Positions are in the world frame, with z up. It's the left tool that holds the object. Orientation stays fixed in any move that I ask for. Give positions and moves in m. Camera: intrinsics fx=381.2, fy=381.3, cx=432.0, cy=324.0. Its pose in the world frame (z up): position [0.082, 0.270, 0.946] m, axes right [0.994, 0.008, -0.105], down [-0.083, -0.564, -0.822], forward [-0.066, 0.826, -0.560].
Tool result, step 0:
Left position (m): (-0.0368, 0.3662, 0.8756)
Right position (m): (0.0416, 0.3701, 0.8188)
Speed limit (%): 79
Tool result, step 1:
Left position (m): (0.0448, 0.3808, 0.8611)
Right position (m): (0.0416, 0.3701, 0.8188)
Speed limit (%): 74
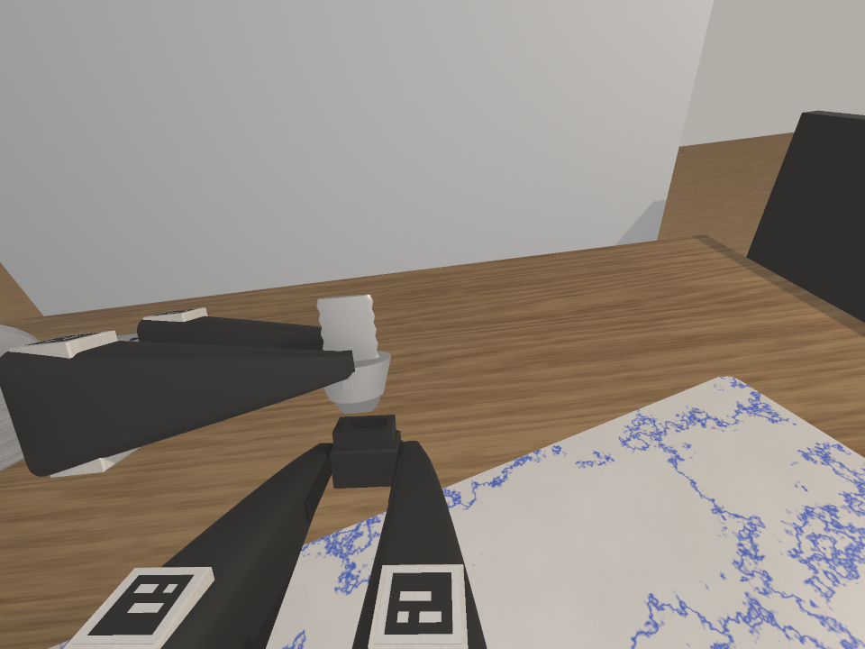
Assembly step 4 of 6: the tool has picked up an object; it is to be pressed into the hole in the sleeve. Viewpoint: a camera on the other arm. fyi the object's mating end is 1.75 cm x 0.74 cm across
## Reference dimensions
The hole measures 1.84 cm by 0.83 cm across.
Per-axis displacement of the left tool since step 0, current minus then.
(0.0816, 0.0146, -0.0145)
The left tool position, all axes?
(0.0448, 0.3808, 0.8611)
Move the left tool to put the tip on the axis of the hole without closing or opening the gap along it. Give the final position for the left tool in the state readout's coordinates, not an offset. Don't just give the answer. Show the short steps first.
Now at (0.0448, 0.3808, 0.8611)
Move by (0.0012, 0.0025, -0.0010)
x: 0.0448 + 0.0012 = 0.0460
y: 0.3808 + 0.0025 = 0.3833
z: 0.8611 - 0.0010 = 0.8601
=> (0.0460, 0.3833, 0.8601)
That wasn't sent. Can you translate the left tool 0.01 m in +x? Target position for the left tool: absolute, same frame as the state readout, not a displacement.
(0.0548, 0.3808, 0.8611)
